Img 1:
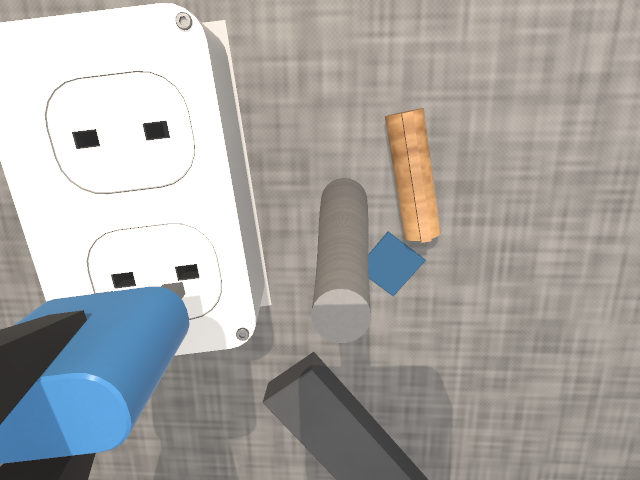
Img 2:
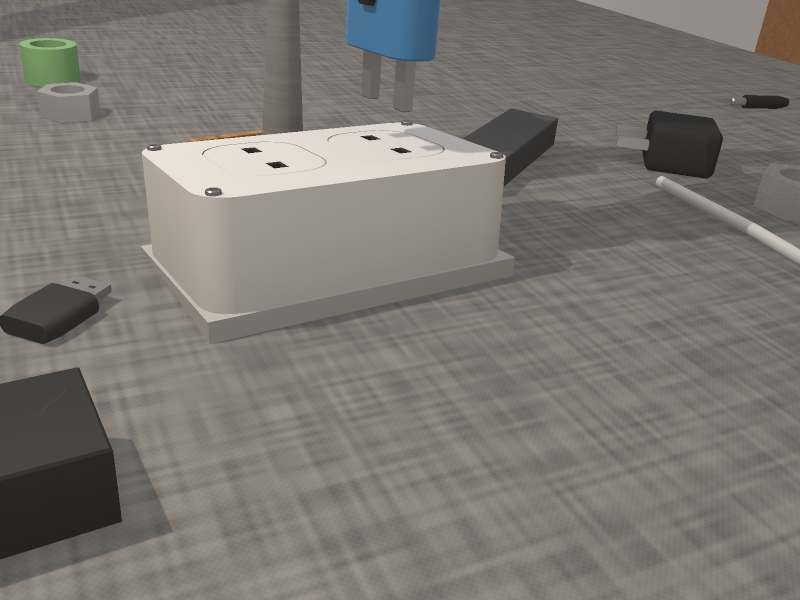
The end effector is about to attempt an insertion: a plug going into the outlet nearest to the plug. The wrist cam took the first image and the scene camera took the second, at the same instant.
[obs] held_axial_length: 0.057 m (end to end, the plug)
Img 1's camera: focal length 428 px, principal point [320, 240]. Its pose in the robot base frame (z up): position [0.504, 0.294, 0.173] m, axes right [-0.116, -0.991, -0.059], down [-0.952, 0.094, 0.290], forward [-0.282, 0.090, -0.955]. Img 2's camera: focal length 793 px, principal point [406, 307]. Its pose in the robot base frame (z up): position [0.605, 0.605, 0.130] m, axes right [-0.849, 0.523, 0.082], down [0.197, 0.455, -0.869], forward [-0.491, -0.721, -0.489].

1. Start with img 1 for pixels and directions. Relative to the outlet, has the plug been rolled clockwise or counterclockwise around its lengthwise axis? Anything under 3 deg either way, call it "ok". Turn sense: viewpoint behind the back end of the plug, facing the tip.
ok

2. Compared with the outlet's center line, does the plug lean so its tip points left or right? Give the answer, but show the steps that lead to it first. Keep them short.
Tip at [139, 292]
50 mm back along its center line: [39, 400]
If it were straight, that would be at [47, 393]
The difference has a component of 9.5 px left
At about 5.14 px/mm, that's 9.5 / 5.14 = 1.8 mm
Its back end leans asin(1.8 / 50) = 2° that way, so its tip points right
So: Right

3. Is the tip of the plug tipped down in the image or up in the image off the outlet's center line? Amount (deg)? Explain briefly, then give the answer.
Tip at [139, 292]
50 mm back along its center line: [39, 400]
If it were straight, that would be at [47, 393]
The difference has a component of 7.0 px down in the image
At about 4.41 px/mm, that's 7.0 / 4.41 = 1.6 mm
Its back end leans asin(1.6 / 50) = 2° that way, so its tip points up in the image
So: Up, 2 deg
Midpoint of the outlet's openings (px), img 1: [155, 276]
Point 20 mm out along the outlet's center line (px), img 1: [133, 300]
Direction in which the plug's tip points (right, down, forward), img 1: [0.00, -0.31, 0.95]
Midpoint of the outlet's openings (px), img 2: [385, 143]
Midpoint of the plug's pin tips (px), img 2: [385, 103]
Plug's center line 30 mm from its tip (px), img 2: [391, 15]
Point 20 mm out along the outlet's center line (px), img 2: [386, 88]
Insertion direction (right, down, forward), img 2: [-0.03, 0.91, 0.42]
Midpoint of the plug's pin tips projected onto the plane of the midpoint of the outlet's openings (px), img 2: [385, 143]
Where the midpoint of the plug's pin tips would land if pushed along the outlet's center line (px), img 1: [155, 276]
